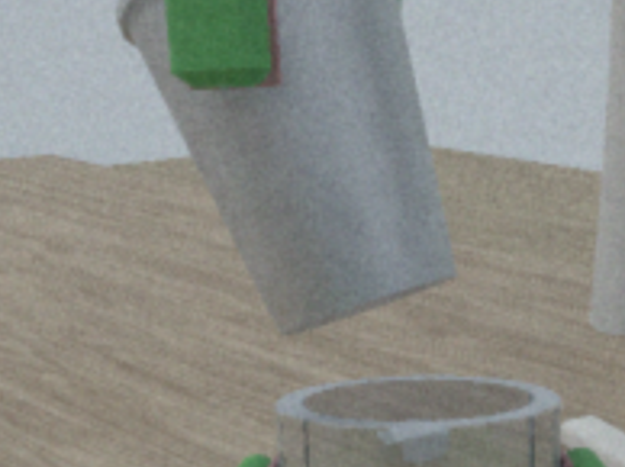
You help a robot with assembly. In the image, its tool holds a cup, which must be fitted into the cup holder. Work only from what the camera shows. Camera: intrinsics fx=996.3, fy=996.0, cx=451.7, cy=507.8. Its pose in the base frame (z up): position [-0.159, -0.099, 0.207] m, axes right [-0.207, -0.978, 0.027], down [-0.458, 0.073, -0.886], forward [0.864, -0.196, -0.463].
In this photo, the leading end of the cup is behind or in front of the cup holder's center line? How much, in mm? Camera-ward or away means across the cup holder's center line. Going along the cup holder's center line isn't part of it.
Unclear from this view: probably between 19 mm behind and 32 mm behind. I'd look again from closer, or from another side.
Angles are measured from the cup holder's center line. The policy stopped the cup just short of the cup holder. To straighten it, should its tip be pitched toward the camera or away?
Its tip should be pitched away from the camera.
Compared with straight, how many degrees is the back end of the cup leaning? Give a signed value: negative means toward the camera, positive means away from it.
+7°
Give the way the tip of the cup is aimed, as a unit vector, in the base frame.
[-0.35, -0.28, -0.89]
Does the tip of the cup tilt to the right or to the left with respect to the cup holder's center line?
Right
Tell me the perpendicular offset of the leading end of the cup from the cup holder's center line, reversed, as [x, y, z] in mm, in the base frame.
[-25.9, -4.8, 5.1]
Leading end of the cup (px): (369, 306)
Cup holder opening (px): (418, 398)
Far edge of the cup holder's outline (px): (415, 379)
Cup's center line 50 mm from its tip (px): (280, 52)
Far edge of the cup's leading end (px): (374, 308)
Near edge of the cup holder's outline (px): (422, 421)
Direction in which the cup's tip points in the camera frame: [0.32, 0.93, 0.17]
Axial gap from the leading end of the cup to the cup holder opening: 14 mm
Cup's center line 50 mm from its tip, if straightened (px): (359, 30)
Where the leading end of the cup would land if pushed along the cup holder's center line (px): (372, 376)
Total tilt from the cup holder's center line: 19°
